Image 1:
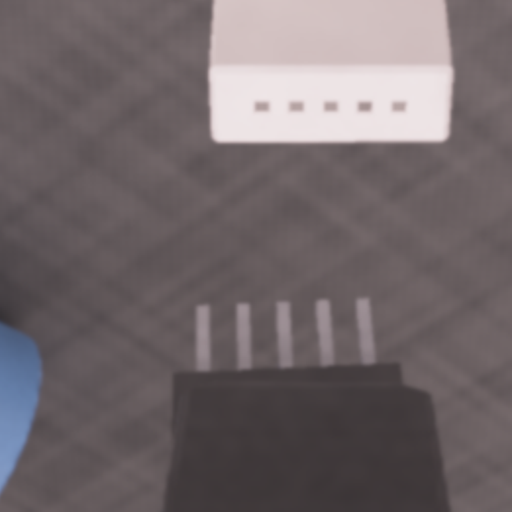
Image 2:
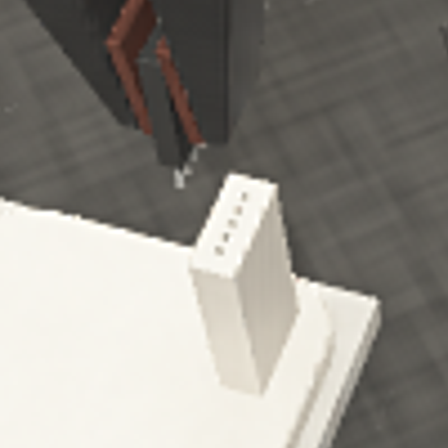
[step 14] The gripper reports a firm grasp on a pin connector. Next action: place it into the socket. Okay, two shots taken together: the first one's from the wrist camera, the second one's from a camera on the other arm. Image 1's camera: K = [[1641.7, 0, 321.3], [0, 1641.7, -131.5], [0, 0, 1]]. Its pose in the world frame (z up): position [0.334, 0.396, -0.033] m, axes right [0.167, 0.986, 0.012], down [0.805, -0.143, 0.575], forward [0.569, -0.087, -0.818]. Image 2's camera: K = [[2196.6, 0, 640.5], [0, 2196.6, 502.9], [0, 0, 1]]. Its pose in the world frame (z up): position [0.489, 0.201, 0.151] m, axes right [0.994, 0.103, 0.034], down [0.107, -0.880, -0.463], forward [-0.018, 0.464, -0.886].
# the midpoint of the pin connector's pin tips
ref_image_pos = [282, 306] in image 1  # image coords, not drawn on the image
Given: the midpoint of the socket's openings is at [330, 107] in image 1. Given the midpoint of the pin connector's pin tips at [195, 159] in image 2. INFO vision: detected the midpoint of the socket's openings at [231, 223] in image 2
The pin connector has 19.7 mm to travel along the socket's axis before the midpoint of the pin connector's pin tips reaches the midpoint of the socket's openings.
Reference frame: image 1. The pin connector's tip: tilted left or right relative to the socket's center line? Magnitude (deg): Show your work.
Tip at [282, 306]
10 mm back along its center line: [290, 441]
If it were straight, that would be at [281, 441]
The difference has a component of 8.6 px right
At about 17.02 px/mm, that's 8.6 / 17.02 = 0.5 mm
Its rear end leans asin(0.5 / 10) = 3° that way, so its tip points left
Answer: 3 deg left
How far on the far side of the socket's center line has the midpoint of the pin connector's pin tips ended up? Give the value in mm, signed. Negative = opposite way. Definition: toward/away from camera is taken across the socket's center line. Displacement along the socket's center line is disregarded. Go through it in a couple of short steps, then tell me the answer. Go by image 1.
Image 1: tip at [282, 306], socket at [330, 107]
Image 2: tip at [195, 159], socket at [231, 223]
Let g be the gap along the axis, d the offset away from image 1's camera, and s the offset to the right in image 1
s ≈ -3.4 mm
In image 1 it looks 12.4 mm out along the axis: 0.69 g + 0.73 d + 0.01 s = 12.4
In image 2 it looks 9.7 mm out along the axis: 0.58 g - 0.42 d + 0.7 s = 9.7
Solving: g = 19.7 mm, d = -1.6 mm
Answer: -1.6
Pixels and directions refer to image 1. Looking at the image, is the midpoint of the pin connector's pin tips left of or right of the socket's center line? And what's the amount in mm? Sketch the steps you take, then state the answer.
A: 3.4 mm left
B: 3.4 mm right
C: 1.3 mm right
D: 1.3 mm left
Tip at [282, 306], socket at [330, 107]
Gap along the axis ≈ 19.7 mm
Pushed straight in, it lands at [284, 93]
Its miss has a component of 45.9 px left
Scale that way ≈ 13.55 px/mm
Offset = 45.9 / 13.55 = 3.4 mm
Answer: A
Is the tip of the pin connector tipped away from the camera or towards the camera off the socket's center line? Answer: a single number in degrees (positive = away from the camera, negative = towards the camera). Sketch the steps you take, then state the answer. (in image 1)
If it were straight, the pin connector would be seen about 50° from end-on
It's seen about 50° from end-on
Its rear end leans 50 - 50 = 0°
Answer: 0
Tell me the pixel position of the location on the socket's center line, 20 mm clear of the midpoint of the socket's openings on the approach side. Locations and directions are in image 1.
[336, 324]
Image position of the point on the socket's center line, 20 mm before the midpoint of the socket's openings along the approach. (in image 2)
[213, 141]
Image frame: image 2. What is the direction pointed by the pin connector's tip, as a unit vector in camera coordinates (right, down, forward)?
[-0.05, 0.50, 0.86]
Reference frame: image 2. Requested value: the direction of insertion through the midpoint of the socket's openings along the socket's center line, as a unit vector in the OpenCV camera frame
[-0.03, 0.46, 0.89]
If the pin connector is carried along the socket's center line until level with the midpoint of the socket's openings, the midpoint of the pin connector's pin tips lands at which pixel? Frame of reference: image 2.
[214, 238]
